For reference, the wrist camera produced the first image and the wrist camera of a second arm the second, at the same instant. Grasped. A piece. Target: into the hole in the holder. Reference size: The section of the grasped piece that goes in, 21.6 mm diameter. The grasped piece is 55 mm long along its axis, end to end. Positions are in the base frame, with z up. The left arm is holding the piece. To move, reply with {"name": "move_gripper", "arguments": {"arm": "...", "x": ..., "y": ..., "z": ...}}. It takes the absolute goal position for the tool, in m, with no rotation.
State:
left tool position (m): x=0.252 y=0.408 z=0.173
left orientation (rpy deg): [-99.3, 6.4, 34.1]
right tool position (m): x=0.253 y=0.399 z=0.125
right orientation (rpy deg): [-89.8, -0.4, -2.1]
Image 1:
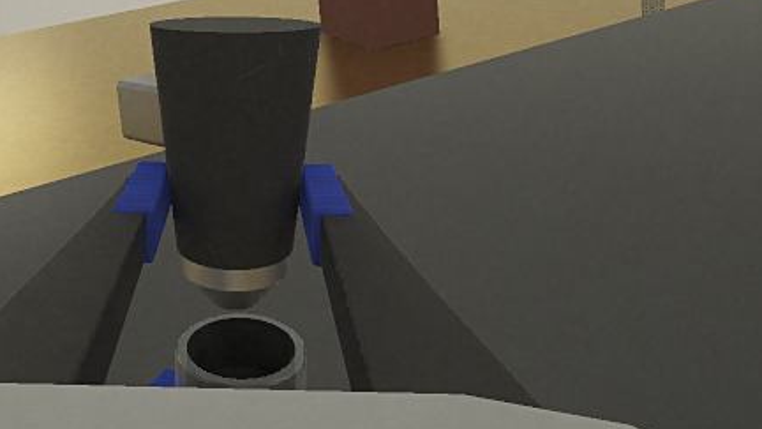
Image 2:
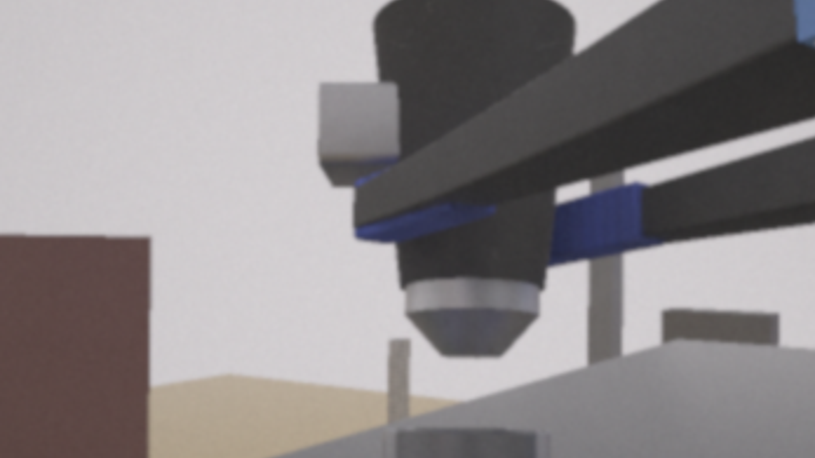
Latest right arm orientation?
[-89.8, -0.4, -2.1]

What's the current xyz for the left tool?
x=0.252 y=0.408 z=0.173
